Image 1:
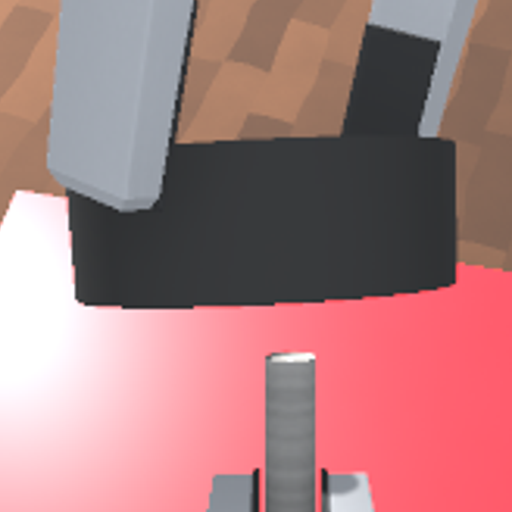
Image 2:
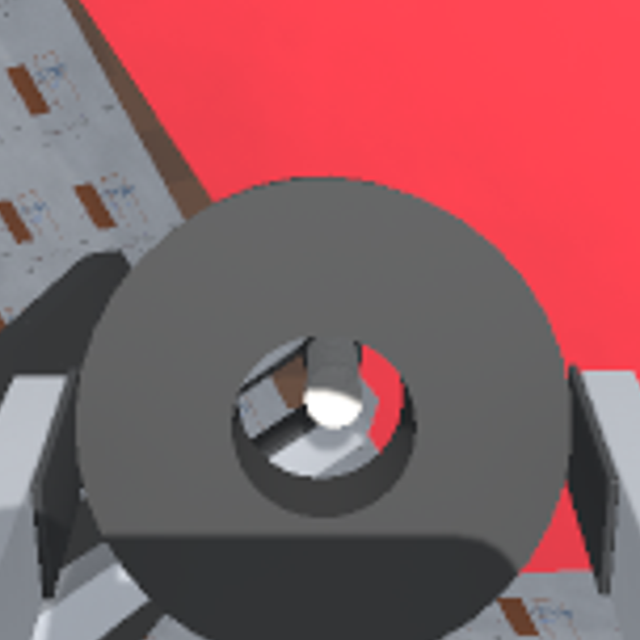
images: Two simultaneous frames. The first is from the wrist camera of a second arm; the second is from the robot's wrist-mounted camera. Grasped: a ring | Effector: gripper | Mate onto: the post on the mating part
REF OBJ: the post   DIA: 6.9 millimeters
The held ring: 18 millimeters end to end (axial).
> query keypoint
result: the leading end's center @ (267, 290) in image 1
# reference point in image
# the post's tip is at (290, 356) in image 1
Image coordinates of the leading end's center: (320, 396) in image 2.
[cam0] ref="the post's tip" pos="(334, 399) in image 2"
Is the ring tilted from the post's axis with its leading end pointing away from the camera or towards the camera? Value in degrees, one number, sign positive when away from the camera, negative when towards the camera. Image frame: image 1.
-4

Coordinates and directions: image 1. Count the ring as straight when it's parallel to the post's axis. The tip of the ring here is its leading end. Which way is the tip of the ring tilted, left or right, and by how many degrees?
Right, 3 degrees

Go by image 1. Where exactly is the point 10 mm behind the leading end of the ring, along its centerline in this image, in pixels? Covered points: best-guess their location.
(263, 214)

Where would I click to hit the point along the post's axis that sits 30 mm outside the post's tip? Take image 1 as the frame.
(290, 127)

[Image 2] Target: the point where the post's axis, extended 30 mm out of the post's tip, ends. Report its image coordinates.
(337, 475)

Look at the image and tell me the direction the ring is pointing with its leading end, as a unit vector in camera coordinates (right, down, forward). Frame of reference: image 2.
[-0.01, -0.08, 1.00]

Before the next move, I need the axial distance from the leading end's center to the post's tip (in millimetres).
8.9

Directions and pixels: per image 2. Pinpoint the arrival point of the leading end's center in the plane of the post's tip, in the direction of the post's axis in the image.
(320, 378)

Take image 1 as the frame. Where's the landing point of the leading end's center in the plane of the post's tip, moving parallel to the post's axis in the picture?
(267, 356)
